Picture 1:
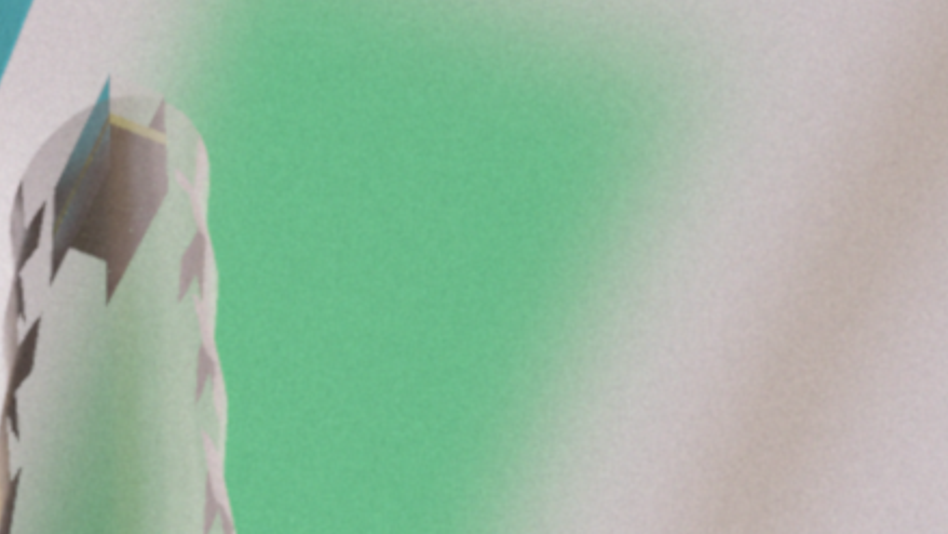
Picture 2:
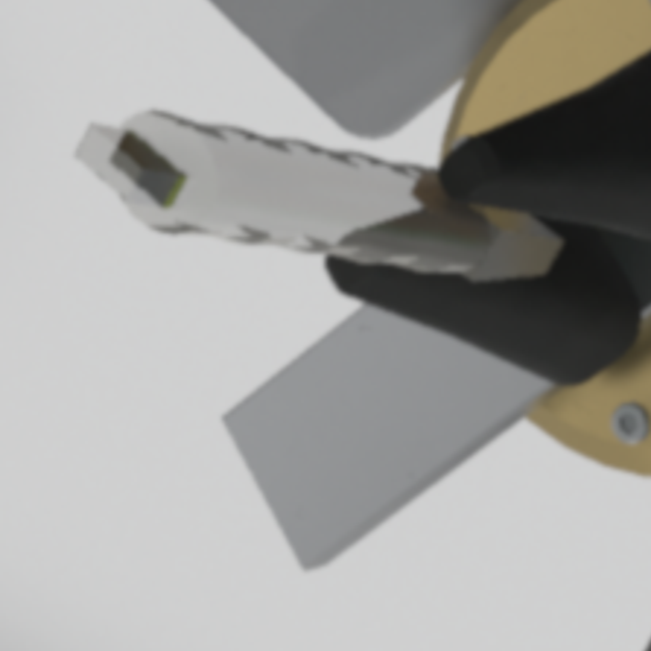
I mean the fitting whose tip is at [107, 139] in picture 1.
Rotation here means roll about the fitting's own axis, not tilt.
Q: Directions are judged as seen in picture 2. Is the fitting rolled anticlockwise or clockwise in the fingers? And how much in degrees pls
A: 24° anticlockwise
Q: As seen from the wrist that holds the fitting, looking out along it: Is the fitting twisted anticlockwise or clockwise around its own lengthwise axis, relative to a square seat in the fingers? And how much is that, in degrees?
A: 24° clockwise
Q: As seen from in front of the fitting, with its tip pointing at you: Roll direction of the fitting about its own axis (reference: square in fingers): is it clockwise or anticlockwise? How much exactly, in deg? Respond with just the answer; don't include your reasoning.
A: 24° anticlockwise
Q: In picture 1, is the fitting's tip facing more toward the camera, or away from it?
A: Away
